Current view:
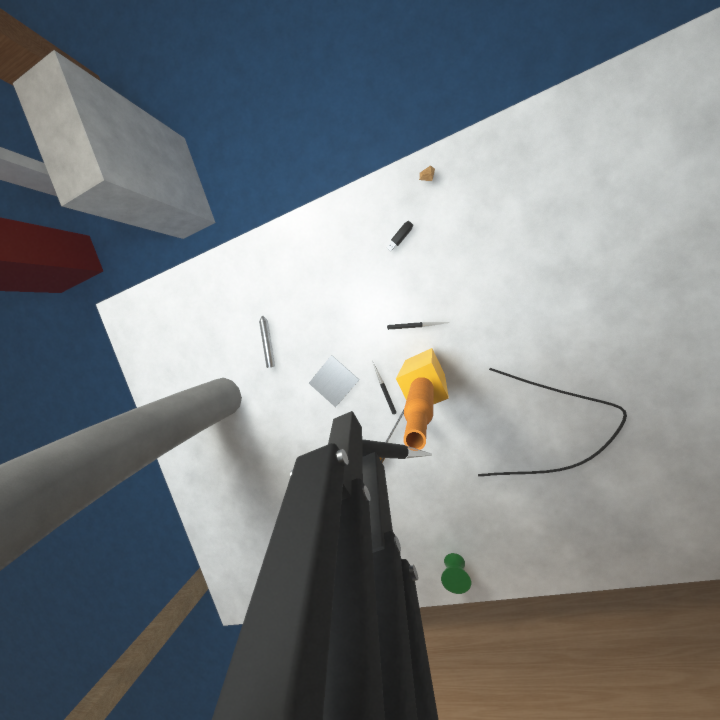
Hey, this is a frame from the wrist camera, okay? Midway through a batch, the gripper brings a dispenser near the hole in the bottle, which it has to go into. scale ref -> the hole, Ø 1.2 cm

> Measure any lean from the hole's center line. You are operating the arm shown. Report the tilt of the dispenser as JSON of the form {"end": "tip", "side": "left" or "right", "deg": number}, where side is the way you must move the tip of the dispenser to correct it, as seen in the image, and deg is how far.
{"end": "tip", "side": "left", "deg": 24}
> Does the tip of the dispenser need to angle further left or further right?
Further left
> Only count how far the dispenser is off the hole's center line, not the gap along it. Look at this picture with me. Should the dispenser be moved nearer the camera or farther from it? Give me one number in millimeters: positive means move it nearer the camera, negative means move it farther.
+3.0 mm
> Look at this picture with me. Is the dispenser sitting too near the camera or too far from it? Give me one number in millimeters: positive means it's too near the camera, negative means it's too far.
-3.0 mm
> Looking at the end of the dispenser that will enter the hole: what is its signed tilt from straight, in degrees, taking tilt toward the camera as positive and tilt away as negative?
-24°
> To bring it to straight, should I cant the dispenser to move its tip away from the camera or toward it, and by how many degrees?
Tip toward the camera, 24°
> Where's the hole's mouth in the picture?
[414, 440]
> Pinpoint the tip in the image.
[431, 454]
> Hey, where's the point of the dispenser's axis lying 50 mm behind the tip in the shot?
[392, 450]
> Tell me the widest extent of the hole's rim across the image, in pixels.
18 px
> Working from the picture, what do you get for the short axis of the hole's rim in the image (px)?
16 px
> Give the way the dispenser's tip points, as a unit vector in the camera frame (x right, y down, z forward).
[0.57, 0.28, 0.77]
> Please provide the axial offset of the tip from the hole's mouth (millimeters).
11.7 mm
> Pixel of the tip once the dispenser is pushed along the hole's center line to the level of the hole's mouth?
[431, 446]
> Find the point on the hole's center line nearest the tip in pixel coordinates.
[413, 447]
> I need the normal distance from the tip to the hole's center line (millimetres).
11.7 mm
